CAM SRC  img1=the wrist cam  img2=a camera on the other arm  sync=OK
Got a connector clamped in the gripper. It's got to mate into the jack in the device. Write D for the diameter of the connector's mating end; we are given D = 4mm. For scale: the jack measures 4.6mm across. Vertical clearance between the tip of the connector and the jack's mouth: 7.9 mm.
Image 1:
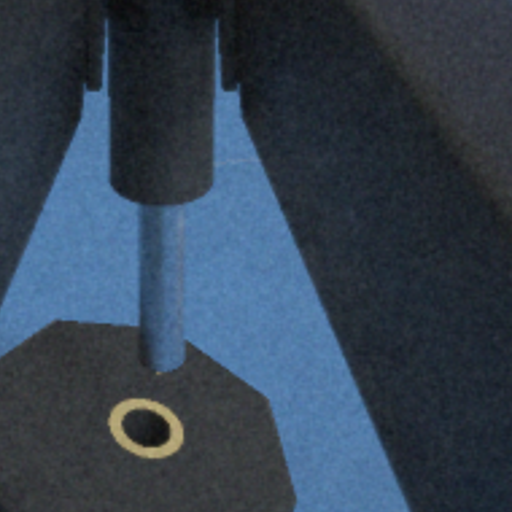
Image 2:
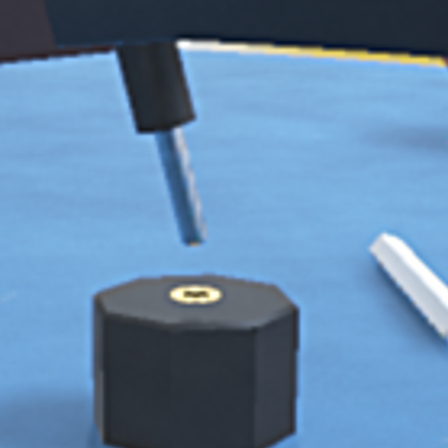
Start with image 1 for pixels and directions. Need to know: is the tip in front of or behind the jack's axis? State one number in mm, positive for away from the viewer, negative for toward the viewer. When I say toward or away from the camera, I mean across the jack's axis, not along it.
-0.5
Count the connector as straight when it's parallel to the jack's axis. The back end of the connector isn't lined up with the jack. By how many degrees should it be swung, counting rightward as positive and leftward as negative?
+14°
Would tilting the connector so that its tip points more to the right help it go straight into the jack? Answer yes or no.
no
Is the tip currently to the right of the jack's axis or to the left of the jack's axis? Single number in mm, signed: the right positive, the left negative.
-0.4
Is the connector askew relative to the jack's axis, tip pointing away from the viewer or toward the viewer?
Toward
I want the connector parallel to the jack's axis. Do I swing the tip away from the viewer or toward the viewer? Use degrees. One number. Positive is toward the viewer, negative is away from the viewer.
-3
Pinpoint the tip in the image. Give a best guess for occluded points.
[161, 362]
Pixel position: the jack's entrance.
[146, 428]
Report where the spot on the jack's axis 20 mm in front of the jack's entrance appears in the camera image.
[200, 250]
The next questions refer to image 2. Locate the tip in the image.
[195, 243]
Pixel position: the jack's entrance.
[195, 294]
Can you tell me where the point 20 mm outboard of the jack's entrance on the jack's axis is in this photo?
[196, 158]
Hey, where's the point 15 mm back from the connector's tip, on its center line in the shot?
[171, 144]
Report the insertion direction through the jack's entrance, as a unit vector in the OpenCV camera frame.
[0.01, 0.96, 0.29]
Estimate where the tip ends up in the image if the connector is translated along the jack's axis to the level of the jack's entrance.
[195, 295]
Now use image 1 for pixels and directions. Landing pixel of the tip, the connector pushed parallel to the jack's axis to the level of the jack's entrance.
[140, 430]
